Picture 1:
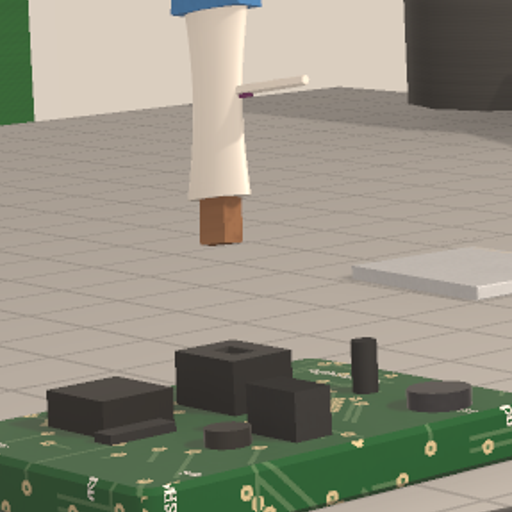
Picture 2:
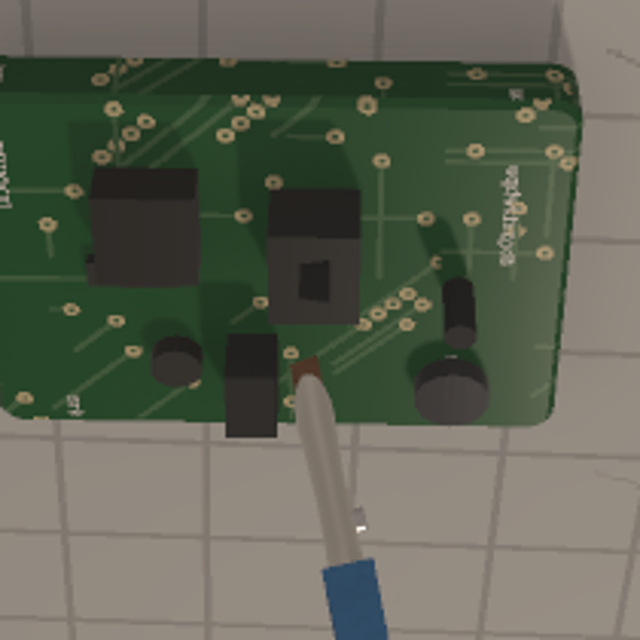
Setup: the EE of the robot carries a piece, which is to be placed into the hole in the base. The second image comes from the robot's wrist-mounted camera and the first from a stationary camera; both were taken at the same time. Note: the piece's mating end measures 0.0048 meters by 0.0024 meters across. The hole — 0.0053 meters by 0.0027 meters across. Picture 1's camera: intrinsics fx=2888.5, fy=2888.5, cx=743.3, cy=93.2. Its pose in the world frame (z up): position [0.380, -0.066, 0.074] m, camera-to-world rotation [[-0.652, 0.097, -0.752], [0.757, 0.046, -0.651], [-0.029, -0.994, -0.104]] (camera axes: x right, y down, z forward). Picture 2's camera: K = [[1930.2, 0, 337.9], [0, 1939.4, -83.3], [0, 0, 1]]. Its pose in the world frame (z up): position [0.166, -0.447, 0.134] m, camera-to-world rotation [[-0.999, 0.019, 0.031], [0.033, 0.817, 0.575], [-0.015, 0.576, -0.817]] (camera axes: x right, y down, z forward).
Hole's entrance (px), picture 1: (232,350)
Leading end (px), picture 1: (219,244)
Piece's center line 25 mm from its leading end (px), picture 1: (216,26)
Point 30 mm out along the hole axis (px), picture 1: (220,87)
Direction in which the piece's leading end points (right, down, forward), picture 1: [0.04, 0.99, -0.13]
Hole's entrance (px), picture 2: (314,282)
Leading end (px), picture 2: (306,379)
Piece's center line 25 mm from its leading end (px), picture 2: (354,601)
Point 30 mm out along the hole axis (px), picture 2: (304,570)
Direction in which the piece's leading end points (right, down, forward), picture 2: [-0.15, -0.42, 0.89]
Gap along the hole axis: 12.1 mm
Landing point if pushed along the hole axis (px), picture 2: (310,273)
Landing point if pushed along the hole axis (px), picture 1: (225,349)

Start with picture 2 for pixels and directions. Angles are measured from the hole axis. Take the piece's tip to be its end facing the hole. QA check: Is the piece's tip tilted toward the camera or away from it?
The tip is tilted 10° away from the camera.

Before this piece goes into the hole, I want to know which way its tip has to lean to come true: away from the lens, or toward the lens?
Toward the lens

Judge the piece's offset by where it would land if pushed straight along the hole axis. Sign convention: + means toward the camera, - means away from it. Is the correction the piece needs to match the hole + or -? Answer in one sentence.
The correction is -.

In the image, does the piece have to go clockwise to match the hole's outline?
Yes.

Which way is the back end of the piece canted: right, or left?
It's canted right.

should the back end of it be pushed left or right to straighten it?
left
